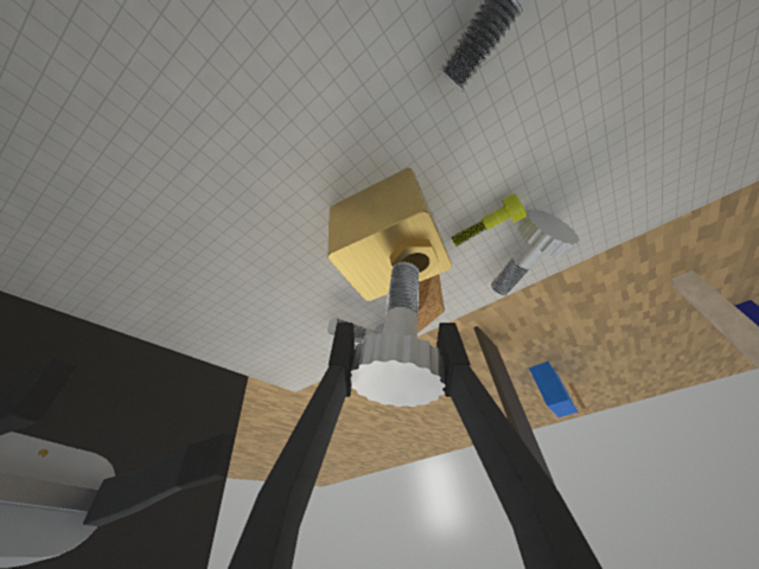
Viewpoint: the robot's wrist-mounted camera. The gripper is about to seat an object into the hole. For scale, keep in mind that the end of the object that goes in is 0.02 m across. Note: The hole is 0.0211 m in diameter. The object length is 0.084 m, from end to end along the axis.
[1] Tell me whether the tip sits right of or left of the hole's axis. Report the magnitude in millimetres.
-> 8 mm left

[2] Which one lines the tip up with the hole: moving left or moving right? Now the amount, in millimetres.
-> 8 mm right

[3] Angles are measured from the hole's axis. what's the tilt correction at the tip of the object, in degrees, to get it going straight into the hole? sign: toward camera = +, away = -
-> +5.8°

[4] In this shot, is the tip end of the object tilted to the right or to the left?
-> It's tilted to the right.

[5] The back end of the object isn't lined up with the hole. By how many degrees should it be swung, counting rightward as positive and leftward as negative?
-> +11.3°

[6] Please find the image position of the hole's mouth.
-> x=415, y=263

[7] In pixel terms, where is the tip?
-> x=405, y=272

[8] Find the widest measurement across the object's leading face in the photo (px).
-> 26

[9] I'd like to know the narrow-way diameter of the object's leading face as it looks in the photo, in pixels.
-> 19

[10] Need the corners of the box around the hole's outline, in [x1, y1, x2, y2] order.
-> [400, 252, 430, 273]

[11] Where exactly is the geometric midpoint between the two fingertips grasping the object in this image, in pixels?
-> x=395, y=338

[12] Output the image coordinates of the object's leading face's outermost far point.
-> x=407, y=281

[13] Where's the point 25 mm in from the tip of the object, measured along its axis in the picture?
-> x=403, y=298

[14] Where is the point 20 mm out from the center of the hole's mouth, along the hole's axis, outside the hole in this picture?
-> x=420, y=284

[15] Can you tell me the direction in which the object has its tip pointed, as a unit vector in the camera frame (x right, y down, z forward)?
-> [0.12, -0.68, 0.72]

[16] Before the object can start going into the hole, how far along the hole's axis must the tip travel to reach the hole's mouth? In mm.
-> 5 mm

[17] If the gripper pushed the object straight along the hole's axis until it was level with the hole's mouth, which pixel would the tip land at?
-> x=404, y=266
